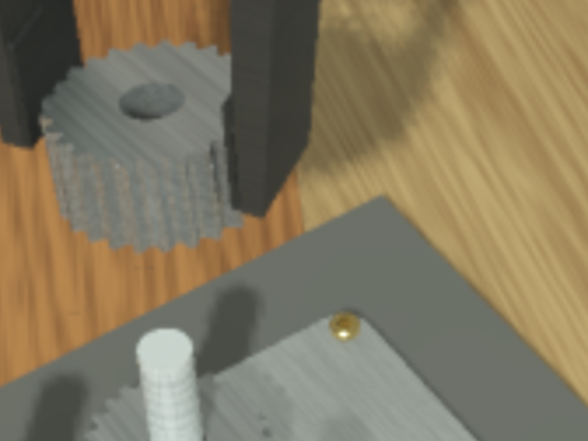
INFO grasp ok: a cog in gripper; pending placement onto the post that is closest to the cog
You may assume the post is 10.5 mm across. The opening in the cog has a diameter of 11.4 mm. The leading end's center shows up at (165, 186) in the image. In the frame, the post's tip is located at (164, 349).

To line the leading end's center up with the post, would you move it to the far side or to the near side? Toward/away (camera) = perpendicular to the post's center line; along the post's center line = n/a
Far side
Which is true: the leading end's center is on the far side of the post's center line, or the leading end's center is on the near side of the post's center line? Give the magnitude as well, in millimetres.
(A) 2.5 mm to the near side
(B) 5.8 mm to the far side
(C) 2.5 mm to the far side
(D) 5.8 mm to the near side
A
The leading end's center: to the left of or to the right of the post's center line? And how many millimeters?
Right, 4.2 mm
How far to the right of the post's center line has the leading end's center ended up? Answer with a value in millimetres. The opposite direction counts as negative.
4.2
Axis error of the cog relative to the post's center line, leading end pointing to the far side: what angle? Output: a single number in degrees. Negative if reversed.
-10
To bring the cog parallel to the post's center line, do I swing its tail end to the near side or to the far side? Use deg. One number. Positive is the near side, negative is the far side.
10
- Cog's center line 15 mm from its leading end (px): (154, 116)
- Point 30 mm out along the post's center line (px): (149, 243)
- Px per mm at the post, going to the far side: 3.9
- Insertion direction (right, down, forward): [-0.02, 0.63, 0.78]
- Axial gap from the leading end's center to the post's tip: 46.5 mm
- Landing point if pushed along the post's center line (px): (187, 356)
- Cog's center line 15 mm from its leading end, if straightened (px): (158, 125)
